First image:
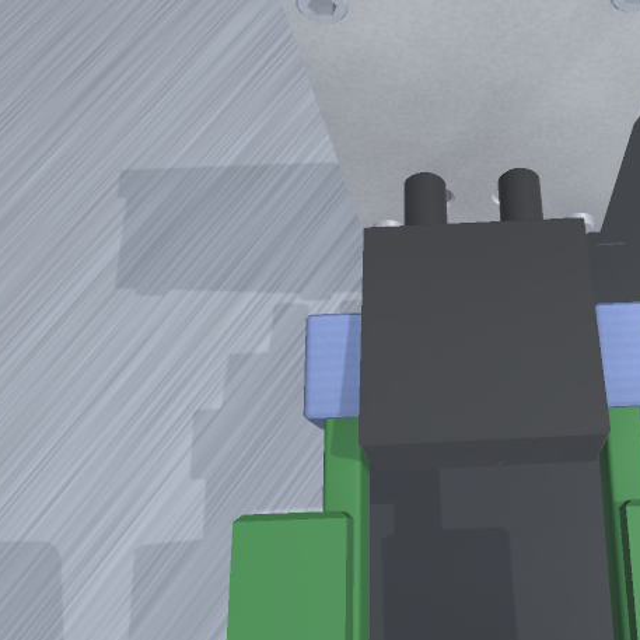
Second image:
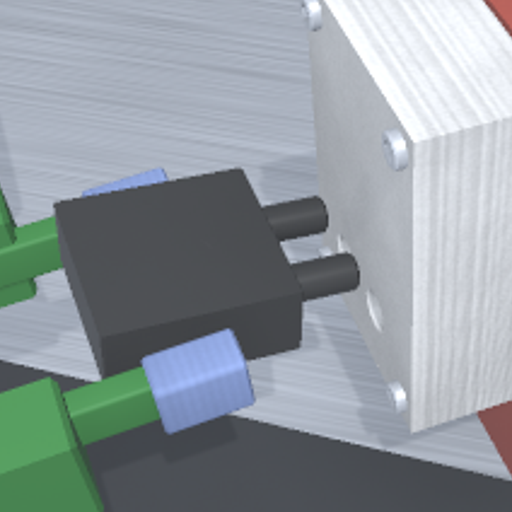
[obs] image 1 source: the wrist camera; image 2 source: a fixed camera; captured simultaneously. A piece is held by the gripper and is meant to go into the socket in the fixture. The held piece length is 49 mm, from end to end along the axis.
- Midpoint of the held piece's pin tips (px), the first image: (471, 180)
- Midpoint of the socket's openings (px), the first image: (473, 197)
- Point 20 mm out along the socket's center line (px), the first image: (477, 293)
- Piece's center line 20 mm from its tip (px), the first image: (476, 280)
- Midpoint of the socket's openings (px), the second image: (359, 281)
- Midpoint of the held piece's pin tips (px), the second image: (338, 241)
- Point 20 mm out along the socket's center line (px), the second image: (263, 310)
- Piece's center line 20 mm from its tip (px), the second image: (236, 263)
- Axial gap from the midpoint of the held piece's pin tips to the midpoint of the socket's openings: 4 mm
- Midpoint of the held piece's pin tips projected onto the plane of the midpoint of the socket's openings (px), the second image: (357, 235)
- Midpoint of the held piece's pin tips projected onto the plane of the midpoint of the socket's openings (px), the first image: (471, 161)
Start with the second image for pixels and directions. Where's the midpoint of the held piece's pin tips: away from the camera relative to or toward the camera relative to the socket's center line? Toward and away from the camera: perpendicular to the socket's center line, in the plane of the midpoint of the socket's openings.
Toward
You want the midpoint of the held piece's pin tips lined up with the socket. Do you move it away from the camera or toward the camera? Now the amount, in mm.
Away, 9 mm
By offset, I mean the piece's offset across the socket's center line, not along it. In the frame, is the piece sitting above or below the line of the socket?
Above
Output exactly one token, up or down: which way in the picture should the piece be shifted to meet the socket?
down
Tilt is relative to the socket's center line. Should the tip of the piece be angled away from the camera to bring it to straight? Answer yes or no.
no
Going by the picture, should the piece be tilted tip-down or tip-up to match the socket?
tip-up
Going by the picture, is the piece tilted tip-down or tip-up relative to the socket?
tip-down
